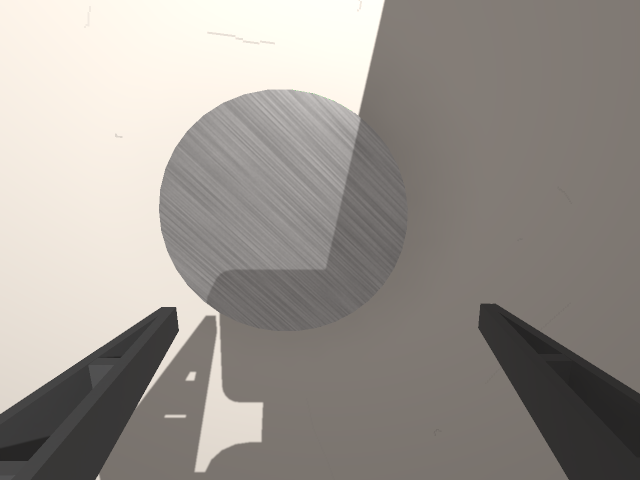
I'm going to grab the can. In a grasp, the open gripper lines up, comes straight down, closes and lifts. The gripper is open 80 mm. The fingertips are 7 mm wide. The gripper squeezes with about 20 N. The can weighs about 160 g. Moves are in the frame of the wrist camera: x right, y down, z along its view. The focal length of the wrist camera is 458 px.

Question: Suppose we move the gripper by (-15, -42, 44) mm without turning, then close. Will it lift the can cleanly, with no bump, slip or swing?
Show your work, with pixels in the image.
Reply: Open fingertips: (175, 183) and (395, 179)
Their height above the table: 22 mm
Way in: a finger hits the can at (401, 177).
Answer: No.
